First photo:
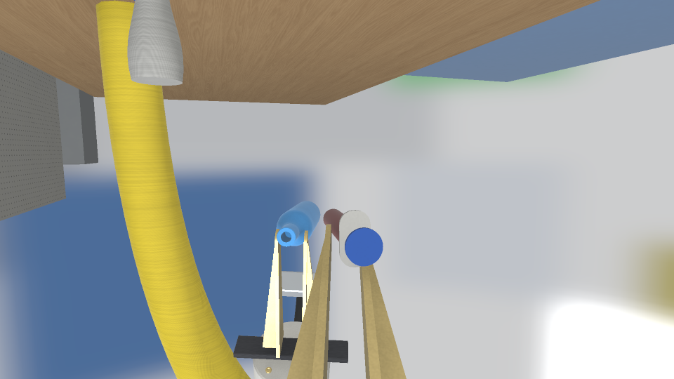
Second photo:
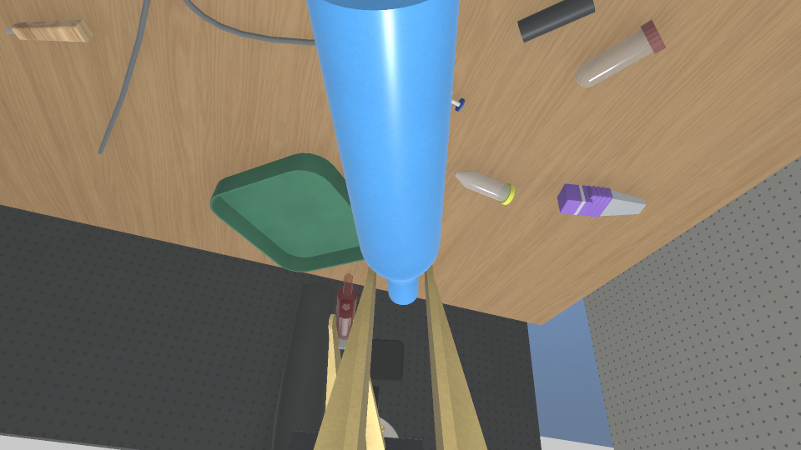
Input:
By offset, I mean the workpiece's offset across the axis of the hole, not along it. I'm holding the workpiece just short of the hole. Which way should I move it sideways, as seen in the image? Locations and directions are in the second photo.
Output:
Right.

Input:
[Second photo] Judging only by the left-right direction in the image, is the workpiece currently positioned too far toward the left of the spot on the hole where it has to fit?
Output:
Yes

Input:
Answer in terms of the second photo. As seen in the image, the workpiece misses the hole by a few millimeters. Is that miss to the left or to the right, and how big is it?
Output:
To the left, 22 mm

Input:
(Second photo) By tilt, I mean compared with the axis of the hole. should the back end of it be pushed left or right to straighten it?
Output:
right

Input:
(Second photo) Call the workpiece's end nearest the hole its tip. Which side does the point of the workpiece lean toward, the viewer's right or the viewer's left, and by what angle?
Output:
The viewer's right, 9°

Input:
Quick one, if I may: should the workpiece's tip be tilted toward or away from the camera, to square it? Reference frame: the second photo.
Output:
Away

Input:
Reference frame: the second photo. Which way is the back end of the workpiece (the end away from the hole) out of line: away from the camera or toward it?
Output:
Away from the camera

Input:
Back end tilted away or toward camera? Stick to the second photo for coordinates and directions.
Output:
away

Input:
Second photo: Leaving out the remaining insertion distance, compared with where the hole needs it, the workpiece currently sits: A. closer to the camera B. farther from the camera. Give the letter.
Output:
B
